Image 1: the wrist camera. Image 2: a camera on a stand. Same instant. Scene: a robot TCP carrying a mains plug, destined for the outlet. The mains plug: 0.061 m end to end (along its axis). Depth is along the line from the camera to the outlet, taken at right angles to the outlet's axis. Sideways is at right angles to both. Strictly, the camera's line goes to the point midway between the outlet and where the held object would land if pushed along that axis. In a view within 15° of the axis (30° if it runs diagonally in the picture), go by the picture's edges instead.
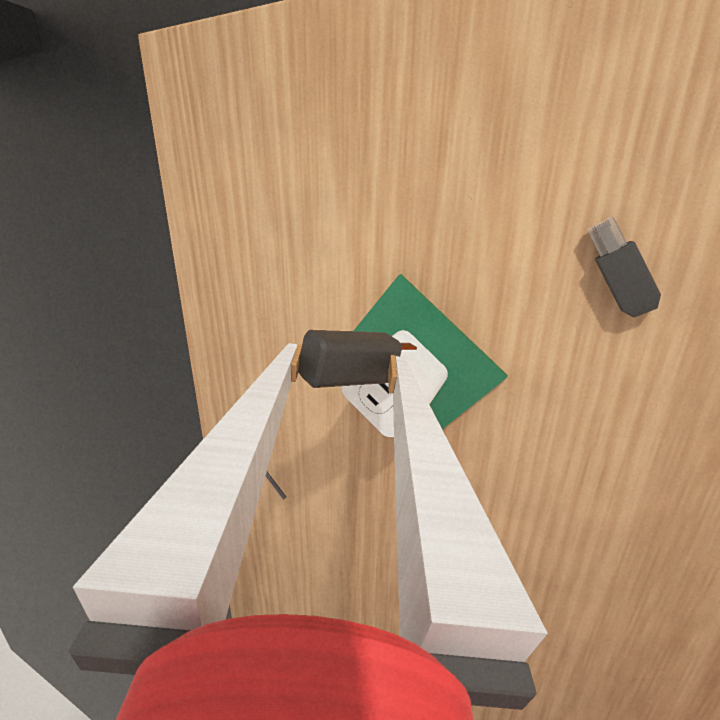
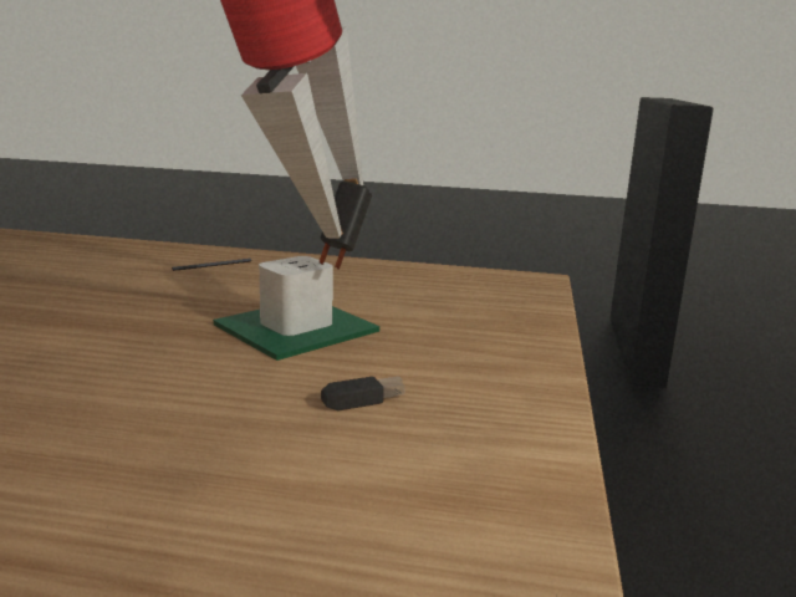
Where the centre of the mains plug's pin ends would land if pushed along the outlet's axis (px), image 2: (328, 275)
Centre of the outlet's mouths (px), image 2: (298, 264)
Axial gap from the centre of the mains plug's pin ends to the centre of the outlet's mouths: 6 mm
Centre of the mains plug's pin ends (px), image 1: (410, 357)
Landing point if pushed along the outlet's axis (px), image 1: (414, 353)
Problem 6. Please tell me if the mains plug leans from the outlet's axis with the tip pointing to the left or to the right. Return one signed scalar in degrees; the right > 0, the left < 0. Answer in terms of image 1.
29.7
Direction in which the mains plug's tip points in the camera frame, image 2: [-0.32, 0.94, -0.14]
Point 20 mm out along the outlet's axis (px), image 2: (297, 238)
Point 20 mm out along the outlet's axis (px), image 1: (364, 408)
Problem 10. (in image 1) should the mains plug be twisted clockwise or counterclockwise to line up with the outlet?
clockwise
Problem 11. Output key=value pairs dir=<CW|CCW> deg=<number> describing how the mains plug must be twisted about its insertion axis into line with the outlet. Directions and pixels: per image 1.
dir=CW deg=28.6
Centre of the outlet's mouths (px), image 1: (378, 393)
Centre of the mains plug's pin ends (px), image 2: (328, 266)
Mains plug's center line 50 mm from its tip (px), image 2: (351, 201)
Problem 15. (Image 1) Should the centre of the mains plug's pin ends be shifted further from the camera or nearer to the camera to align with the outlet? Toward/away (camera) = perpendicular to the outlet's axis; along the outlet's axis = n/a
Further
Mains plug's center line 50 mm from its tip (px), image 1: (330, 358)
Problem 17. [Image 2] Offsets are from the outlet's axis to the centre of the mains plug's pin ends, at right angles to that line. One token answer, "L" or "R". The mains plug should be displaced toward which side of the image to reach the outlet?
L
